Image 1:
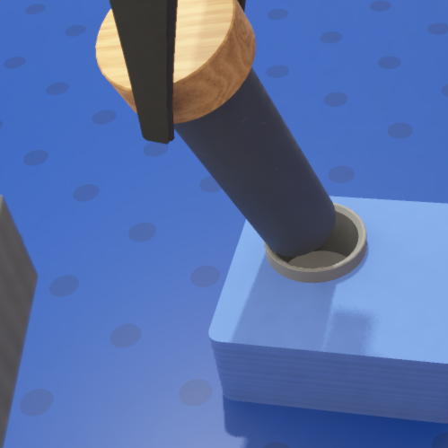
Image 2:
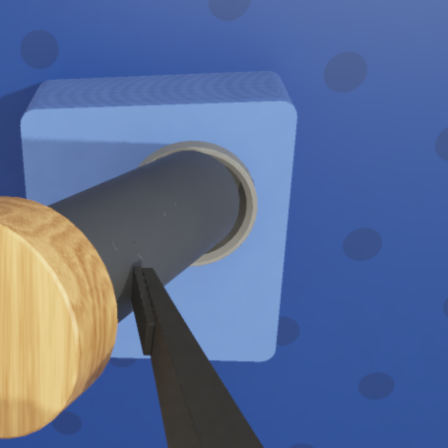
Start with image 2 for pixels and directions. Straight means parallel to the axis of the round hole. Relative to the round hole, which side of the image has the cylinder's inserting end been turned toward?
Right
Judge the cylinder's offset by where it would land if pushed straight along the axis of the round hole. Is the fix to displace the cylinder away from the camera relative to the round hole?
Yes
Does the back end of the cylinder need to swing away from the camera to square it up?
Yes
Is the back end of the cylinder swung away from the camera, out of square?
No
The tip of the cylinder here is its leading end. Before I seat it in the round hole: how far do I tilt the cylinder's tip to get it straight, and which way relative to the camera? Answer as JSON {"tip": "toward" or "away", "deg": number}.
{"tip": "toward", "deg": 12.6}
